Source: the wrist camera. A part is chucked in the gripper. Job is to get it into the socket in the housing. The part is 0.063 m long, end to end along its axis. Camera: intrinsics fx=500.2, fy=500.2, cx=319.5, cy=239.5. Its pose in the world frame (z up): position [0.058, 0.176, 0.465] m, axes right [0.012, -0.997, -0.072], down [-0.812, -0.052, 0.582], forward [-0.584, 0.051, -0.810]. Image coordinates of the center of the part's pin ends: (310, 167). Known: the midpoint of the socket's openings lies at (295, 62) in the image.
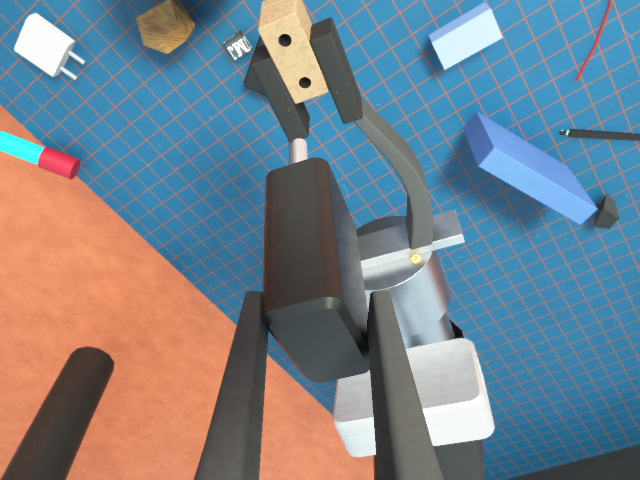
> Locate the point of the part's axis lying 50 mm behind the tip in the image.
(319, 299)
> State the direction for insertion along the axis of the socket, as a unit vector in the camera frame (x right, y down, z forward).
[-0.02, -0.74, 0.67]
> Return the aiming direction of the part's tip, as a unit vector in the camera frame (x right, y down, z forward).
[-0.06, -0.73, 0.68]
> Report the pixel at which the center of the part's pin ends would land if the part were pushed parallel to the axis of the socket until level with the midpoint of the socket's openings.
(309, 64)
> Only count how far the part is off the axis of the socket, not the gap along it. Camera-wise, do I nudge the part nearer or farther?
nearer
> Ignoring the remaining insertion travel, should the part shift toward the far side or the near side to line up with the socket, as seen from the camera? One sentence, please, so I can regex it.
It should shift toward the near side.
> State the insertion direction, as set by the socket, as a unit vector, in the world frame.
[0.21, 0.09, -0.97]
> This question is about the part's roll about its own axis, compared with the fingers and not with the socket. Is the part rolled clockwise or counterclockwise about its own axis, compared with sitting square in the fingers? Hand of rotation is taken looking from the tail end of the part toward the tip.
counterclockwise
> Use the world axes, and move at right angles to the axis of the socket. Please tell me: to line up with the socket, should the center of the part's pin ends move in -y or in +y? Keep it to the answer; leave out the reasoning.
+y
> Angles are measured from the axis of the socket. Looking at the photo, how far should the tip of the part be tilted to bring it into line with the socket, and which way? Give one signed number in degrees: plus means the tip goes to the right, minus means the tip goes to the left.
2°
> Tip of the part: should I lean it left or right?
Right.
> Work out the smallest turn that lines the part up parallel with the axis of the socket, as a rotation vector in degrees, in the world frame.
[-2, -1, 0]
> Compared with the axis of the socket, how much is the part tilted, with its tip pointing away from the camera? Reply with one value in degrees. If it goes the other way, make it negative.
1
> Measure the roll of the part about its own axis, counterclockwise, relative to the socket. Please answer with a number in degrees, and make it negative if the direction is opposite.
-3
